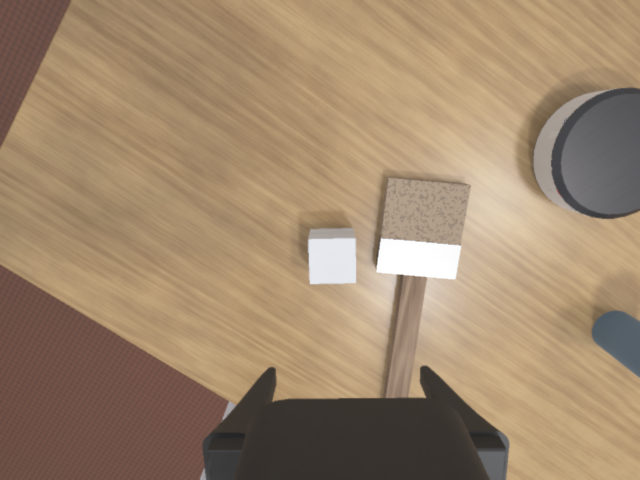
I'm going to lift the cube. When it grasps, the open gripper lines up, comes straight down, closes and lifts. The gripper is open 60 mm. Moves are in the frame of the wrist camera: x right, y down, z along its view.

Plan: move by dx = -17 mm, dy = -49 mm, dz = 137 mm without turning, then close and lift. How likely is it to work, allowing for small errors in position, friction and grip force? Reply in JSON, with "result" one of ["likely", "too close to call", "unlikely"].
{"result": "too close to call"}
